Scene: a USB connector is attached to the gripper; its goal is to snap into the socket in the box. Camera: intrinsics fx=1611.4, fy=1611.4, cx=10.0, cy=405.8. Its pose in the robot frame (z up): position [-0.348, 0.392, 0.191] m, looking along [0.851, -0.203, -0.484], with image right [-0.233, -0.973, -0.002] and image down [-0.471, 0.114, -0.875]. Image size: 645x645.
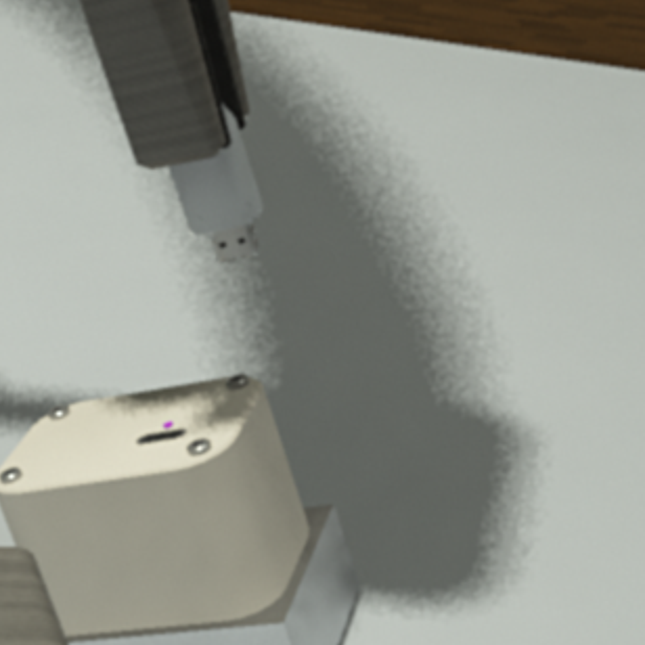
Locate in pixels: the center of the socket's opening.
(161, 436)
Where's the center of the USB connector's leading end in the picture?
(239, 256)
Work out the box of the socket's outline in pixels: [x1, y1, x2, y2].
[139, 430, 183, 442]
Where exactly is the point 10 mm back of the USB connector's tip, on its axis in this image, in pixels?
(222, 206)
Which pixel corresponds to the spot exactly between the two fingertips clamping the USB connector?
(196, 145)
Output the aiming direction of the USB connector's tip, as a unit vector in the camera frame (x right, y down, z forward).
[0.35, 0.87, 0.35]
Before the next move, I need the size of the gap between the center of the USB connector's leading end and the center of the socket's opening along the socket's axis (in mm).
24.4
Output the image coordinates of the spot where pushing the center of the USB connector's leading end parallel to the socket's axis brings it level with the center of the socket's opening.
(277, 374)
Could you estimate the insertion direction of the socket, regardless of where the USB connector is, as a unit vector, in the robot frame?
[-0.21, -0.30, -0.93]
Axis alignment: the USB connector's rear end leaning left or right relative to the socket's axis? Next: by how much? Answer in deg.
1 degree left
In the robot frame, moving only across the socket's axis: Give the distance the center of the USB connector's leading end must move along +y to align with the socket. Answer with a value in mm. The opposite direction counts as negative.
+24.7
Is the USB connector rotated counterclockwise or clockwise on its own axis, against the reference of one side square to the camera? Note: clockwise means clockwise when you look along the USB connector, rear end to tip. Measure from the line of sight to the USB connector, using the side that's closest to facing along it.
Clockwise
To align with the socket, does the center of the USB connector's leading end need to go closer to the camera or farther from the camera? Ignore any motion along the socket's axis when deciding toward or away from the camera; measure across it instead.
Closer
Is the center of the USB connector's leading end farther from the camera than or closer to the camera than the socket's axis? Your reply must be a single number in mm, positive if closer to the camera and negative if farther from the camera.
-11.2
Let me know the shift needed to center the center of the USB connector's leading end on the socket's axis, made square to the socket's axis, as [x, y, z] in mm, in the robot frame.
[-6.6, 24.7, -6.4]
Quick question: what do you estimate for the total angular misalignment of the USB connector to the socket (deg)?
1
